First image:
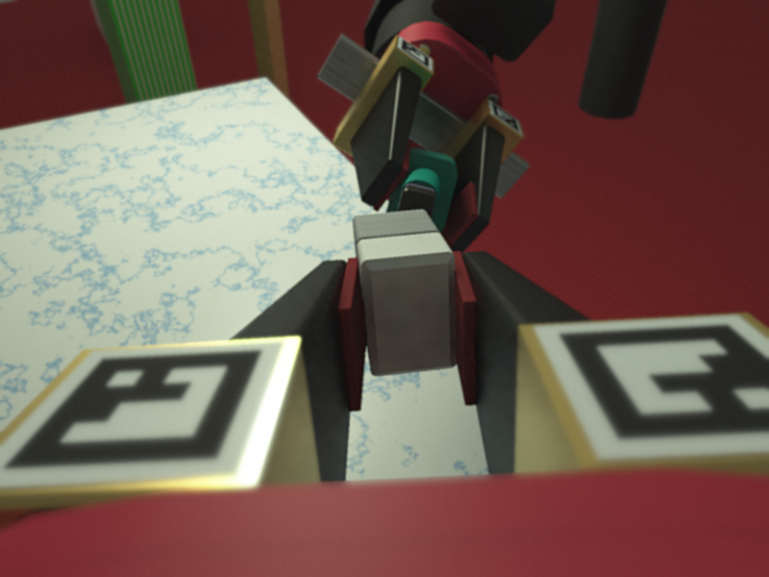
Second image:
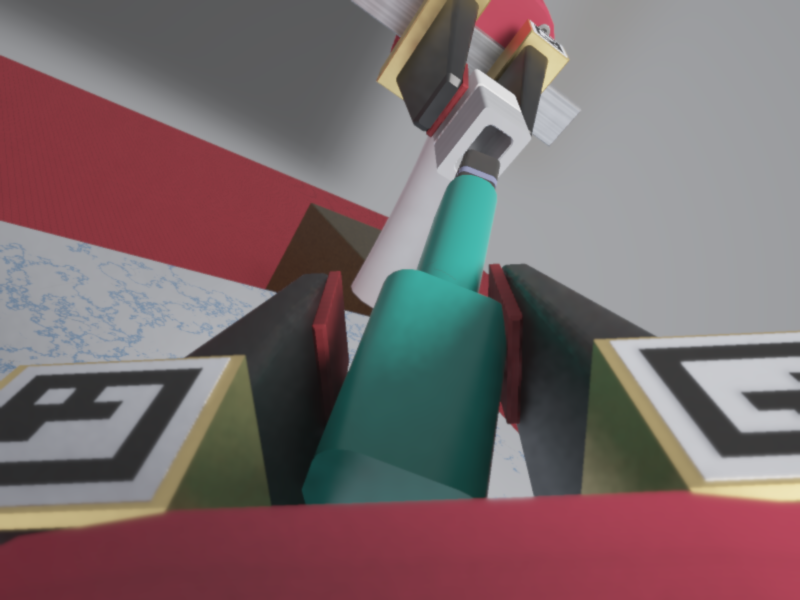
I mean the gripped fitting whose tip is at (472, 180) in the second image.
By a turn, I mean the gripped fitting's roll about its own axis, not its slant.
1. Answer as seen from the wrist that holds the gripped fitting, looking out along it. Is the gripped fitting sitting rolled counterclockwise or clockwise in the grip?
clockwise
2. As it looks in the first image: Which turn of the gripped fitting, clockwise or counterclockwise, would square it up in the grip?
clockwise
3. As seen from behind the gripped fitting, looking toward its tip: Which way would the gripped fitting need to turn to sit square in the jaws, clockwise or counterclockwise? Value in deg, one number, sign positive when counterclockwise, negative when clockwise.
20
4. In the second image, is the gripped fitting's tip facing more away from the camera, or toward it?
away
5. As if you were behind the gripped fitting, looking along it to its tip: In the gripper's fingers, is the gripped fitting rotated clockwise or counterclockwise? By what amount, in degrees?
clockwise, 20°
